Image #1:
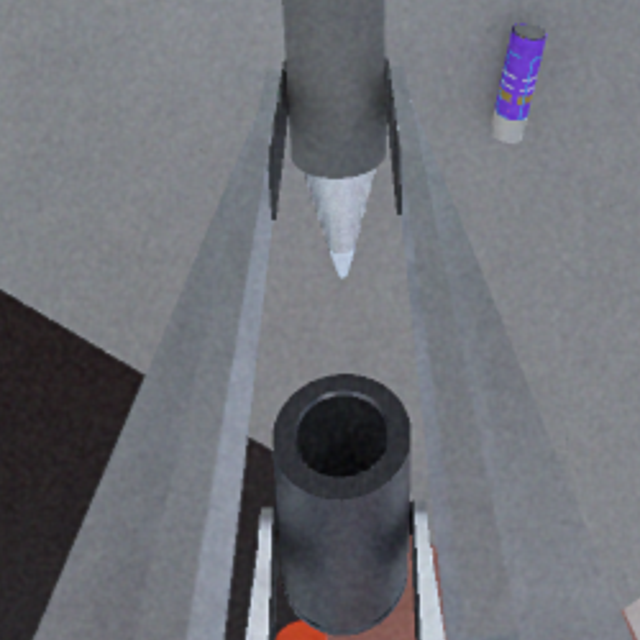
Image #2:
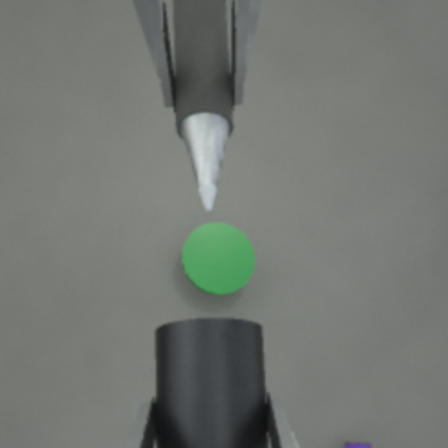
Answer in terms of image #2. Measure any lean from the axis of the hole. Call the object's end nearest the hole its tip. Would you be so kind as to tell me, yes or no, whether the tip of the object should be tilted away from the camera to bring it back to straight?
Yes

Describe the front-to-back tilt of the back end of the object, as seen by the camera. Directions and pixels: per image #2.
Leaning away from the camera

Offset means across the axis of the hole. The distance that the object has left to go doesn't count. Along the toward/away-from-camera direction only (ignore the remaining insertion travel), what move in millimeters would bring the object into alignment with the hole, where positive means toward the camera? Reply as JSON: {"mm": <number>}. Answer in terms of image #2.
{"mm": 5}

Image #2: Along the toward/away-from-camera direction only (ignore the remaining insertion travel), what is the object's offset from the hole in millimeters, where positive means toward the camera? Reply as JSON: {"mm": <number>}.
{"mm": -5}

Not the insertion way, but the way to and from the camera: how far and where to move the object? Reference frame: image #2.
5 mm closer to the camera

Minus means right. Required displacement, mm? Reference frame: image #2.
1 mm
